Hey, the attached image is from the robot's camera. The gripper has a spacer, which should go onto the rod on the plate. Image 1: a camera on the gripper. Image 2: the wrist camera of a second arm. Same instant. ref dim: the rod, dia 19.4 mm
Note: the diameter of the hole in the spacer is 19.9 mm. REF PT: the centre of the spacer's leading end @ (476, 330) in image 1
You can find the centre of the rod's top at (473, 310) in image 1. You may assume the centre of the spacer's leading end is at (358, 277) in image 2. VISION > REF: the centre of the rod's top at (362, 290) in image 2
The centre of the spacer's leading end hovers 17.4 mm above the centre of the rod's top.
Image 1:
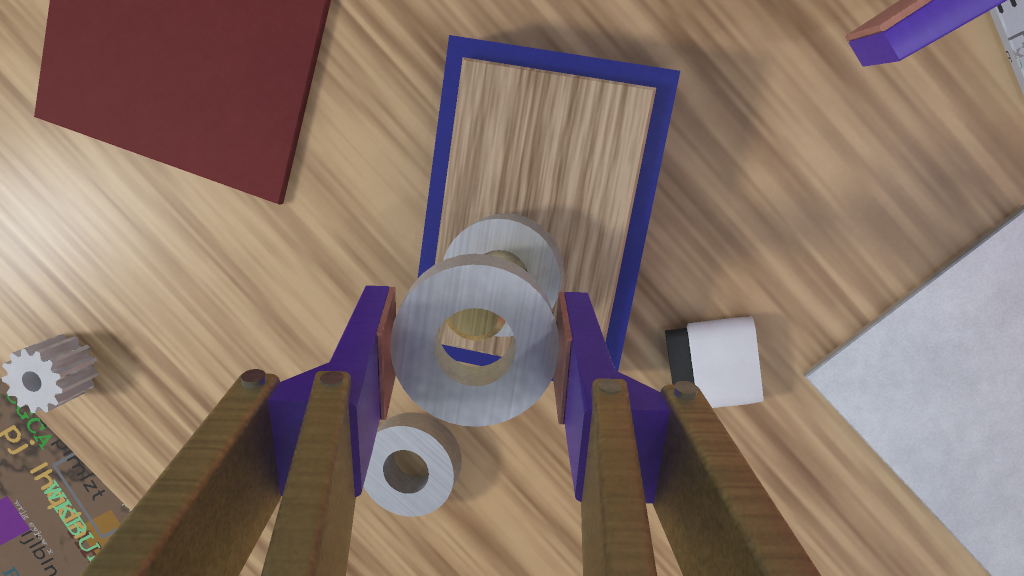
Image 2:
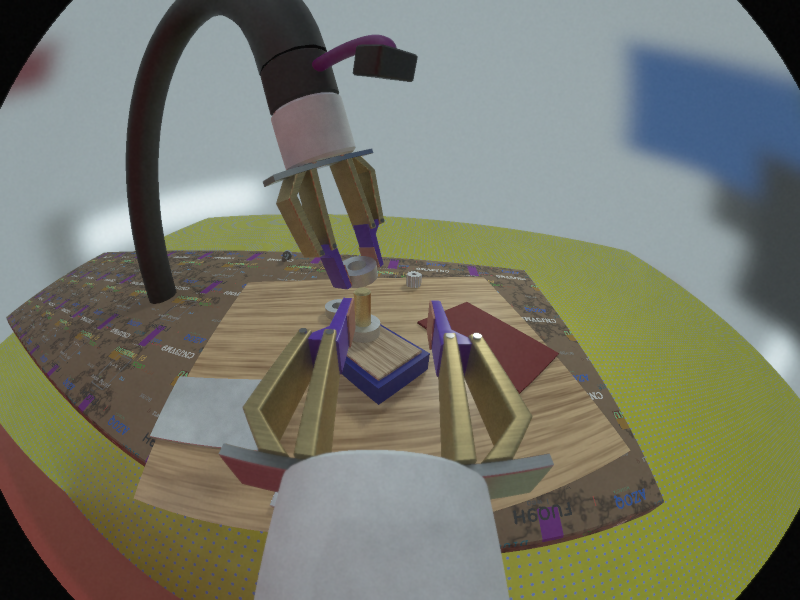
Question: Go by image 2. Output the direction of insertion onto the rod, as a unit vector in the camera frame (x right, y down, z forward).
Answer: [-0.06, 0.88, 0.47]
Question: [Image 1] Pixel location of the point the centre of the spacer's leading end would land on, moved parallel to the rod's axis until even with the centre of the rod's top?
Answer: (489, 313)
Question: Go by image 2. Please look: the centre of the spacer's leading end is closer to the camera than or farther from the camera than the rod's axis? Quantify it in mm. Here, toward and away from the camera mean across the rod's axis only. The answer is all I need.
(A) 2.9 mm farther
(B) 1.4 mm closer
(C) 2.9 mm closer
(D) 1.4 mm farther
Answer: C
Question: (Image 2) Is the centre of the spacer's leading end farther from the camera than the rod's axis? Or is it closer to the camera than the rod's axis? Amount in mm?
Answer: closer, 2.9 mm
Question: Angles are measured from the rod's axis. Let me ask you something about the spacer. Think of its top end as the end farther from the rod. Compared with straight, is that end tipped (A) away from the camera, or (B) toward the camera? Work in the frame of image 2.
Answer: B
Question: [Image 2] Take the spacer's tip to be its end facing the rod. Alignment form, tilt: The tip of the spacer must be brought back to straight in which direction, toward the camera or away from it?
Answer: The tip must be brought back 8.2° toward the camera.
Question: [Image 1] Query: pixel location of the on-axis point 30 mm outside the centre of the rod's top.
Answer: (447, 341)
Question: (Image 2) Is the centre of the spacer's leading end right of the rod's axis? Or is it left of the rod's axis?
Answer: left
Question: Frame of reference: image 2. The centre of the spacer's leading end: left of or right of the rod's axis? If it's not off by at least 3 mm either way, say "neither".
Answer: left
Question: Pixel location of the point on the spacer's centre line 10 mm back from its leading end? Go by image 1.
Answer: (475, 342)
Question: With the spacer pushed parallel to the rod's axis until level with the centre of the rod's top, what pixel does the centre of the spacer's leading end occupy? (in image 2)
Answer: (359, 291)
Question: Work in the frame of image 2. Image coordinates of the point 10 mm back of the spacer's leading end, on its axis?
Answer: (357, 269)
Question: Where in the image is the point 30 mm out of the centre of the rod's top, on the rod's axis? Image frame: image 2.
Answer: (362, 265)
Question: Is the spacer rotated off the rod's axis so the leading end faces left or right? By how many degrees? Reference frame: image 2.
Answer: right, 7.3 degrees
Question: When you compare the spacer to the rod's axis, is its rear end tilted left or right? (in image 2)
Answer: left
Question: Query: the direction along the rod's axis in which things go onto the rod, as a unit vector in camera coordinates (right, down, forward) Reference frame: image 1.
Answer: [0.16, -0.22, 0.96]
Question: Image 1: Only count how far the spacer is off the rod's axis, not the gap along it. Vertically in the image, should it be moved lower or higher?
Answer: Higher
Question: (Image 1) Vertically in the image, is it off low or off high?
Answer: Low
